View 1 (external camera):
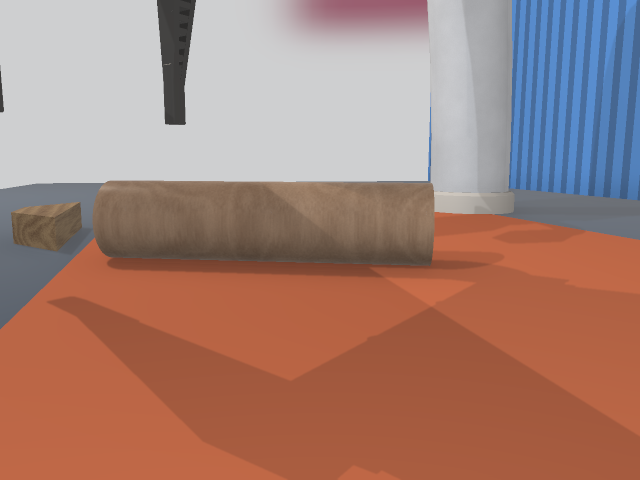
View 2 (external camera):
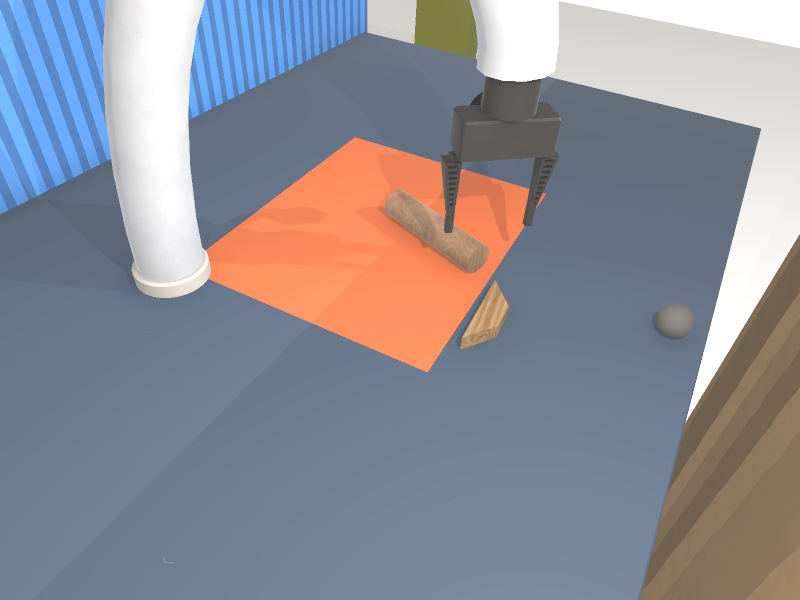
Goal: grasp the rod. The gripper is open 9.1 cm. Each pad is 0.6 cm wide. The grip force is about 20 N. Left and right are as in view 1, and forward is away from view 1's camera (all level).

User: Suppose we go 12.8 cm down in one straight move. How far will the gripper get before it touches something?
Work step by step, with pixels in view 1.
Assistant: Path of the gripper's tip: [96, 119] to [110, 360]
Height above the table: 7.1 cm to -5.7 cm
After 7.2 cm, a finger hits the table at [7, 271].
Answer: About 7.2 cm
